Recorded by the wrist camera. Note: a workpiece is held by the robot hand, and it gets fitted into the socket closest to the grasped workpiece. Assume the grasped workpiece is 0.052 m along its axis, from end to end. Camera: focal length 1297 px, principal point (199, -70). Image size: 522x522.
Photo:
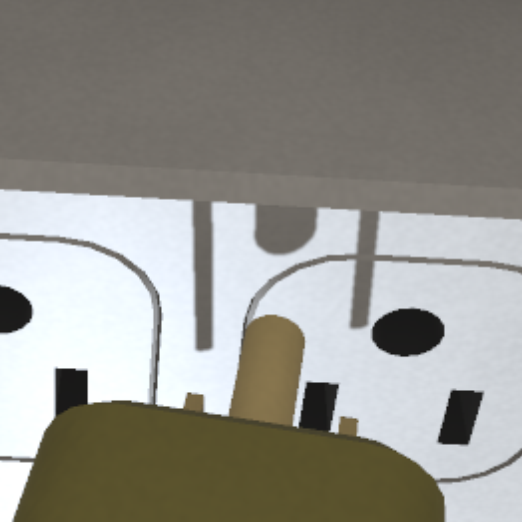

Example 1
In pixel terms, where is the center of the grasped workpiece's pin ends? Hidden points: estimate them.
(273, 385)
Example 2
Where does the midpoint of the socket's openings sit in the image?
(397, 377)
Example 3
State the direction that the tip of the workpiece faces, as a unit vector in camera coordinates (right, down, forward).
[0.18, -0.47, 0.86]
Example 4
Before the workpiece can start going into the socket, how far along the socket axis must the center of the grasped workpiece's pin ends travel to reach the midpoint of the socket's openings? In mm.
4.7 mm
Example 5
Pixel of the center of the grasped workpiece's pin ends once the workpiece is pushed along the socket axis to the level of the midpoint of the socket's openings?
(271, 338)
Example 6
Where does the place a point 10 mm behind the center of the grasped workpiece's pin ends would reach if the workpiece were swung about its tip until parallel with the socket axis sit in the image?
(277, 497)
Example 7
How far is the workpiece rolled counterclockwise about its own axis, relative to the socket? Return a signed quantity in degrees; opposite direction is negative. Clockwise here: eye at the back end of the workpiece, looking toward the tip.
4
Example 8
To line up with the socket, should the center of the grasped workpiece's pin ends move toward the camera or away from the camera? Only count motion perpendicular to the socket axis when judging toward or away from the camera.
away
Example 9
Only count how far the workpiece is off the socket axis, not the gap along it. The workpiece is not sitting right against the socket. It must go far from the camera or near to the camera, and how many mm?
Far from the camera, by 6.1 mm.
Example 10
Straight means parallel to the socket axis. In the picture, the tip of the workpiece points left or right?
right
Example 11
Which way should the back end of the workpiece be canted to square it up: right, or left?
It should be canted right.
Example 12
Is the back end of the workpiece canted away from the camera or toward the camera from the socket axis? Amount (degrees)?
toward, 6 degrees
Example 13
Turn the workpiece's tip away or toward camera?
toward
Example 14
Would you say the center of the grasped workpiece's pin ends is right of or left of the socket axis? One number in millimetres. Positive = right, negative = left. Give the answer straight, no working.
-10.4
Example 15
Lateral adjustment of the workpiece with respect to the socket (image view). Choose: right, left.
Right
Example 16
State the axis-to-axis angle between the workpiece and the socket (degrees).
11 degrees
